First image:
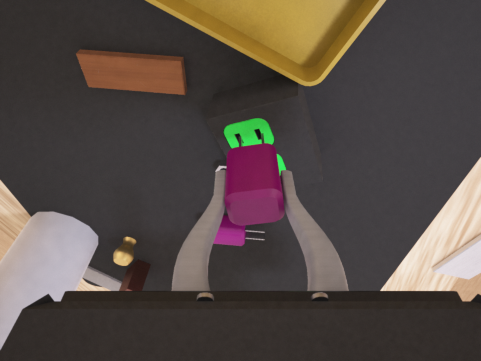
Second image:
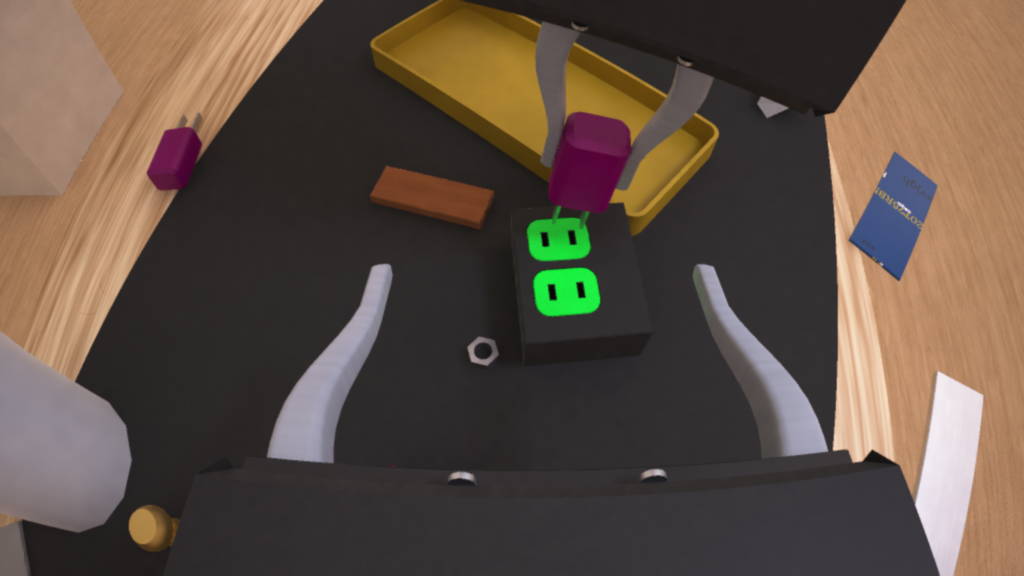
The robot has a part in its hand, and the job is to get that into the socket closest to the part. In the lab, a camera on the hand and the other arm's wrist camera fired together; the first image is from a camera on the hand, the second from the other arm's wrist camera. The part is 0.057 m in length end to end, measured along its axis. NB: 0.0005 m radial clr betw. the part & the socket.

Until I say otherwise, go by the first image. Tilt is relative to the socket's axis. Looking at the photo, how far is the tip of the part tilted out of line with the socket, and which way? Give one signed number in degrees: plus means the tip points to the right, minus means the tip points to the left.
-6°

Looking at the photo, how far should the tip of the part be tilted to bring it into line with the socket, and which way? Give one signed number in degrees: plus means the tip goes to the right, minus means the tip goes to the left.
6°

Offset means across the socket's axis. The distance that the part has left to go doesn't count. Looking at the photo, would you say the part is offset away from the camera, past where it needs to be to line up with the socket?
No

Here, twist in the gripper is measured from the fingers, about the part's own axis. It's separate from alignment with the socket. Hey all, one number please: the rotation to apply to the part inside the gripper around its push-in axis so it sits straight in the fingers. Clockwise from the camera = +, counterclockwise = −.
10°

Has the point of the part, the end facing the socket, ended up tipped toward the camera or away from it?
Away from it

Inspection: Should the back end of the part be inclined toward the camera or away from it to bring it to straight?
The back end should be inclined 7° away from the camera.

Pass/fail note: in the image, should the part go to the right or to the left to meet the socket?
To the left

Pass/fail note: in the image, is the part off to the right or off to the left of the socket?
Off to the right

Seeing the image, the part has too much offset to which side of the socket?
The right

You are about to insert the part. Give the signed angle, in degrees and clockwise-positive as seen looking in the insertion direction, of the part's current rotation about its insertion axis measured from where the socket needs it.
+11°

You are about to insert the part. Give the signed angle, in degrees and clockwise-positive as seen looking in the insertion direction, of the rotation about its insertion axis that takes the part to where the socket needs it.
-11°

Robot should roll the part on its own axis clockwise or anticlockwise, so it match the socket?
anticlockwise
